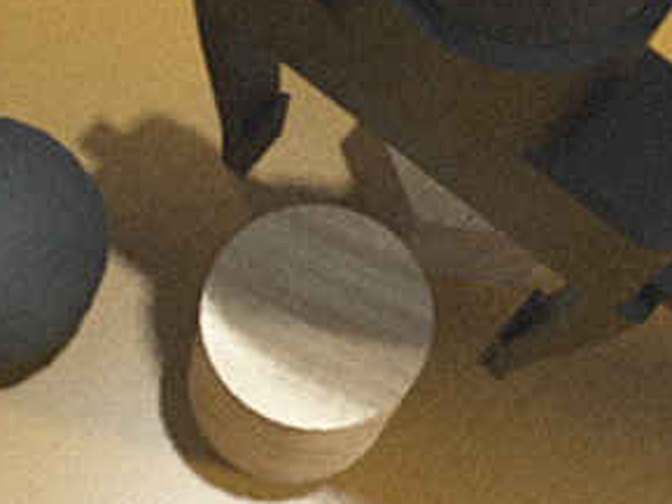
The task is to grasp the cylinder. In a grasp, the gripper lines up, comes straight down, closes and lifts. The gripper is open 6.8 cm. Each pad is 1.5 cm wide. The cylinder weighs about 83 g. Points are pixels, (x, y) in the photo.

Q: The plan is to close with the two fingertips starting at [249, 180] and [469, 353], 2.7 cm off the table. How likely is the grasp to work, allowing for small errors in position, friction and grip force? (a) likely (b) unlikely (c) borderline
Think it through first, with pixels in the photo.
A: Way in: clear.
The fingers overlap it by 4.0 cm from their tips.
They only catch its edge, so the first finger pushes it aside.
Answer: b
